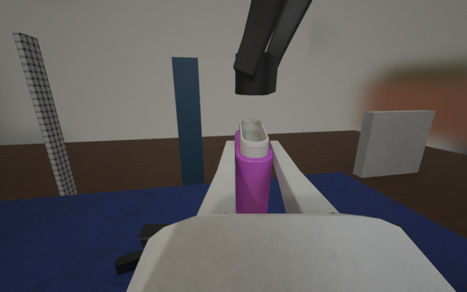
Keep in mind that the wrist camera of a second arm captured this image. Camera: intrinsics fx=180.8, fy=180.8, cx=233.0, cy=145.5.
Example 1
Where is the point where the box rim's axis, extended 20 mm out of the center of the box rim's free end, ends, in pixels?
(254, 101)
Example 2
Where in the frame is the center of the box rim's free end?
(252, 128)
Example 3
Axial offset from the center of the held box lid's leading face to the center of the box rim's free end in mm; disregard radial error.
23 mm
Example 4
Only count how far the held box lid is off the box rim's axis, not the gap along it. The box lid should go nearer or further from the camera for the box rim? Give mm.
Nearer, 12 mm.
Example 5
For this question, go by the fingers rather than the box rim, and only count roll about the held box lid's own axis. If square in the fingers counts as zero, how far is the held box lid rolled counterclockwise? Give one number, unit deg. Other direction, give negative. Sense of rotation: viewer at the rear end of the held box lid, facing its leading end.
2
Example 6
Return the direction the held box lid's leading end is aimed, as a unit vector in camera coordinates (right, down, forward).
[-0.01, 0.94, 0.35]
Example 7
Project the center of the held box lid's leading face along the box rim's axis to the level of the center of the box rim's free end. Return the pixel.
(255, 123)
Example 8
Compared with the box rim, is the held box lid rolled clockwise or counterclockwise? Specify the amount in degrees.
20° clockwise
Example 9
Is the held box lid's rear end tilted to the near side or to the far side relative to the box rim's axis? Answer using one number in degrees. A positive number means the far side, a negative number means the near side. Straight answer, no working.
7
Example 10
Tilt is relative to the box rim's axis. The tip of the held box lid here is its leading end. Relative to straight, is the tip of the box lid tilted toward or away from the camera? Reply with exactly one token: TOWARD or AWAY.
TOWARD
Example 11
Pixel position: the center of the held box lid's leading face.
(257, 92)
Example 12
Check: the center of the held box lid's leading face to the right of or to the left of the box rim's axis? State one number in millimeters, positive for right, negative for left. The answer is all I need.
2
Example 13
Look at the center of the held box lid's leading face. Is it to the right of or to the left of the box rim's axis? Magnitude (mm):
2 mm right
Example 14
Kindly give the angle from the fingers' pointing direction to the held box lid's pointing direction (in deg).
20
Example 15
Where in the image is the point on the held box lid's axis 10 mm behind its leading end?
(258, 77)
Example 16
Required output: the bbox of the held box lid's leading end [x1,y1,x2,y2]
[235, 90, 275, 95]
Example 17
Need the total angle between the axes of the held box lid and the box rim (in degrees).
7
